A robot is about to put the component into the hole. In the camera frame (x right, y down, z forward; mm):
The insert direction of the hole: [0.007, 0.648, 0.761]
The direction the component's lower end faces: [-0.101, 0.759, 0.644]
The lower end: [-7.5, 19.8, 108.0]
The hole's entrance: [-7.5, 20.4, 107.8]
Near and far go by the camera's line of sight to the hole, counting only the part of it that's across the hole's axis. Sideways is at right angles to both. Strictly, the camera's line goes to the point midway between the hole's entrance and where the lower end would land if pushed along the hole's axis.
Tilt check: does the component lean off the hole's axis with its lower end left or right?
left

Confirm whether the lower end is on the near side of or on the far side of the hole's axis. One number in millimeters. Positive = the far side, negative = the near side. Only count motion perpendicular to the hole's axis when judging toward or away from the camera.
0.6

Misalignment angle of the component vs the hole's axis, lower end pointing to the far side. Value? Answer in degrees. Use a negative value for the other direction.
-8
